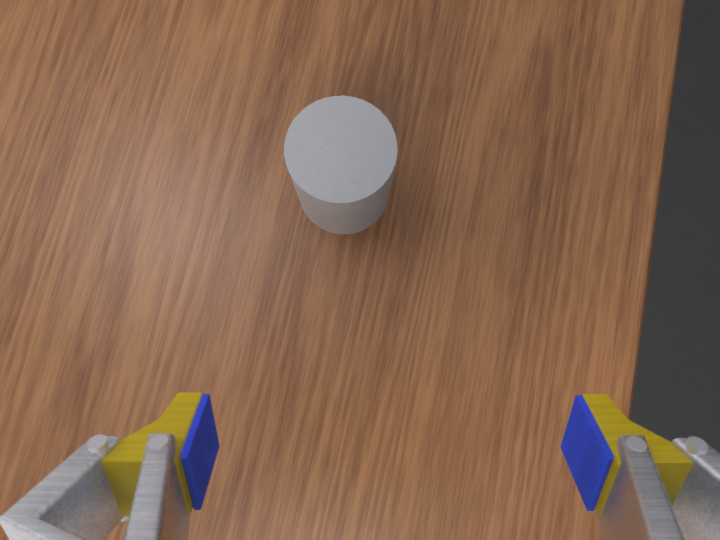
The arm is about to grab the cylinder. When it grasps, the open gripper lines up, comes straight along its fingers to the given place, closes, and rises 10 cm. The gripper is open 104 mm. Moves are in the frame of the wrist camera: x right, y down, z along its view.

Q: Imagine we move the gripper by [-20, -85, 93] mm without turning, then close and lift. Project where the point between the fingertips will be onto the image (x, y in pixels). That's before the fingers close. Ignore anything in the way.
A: [337, 184]

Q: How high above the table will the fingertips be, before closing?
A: 30 mm

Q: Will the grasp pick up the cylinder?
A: Yes

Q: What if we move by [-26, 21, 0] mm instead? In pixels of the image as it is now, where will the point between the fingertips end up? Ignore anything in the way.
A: [303, 492]

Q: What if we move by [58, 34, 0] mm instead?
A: [588, 535]

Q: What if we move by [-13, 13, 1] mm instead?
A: [348, 463]

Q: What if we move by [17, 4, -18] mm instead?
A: [459, 455]

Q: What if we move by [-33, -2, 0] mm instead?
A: [279, 413]

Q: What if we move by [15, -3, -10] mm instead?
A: [448, 421]

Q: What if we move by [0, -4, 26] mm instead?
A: [386, 388]
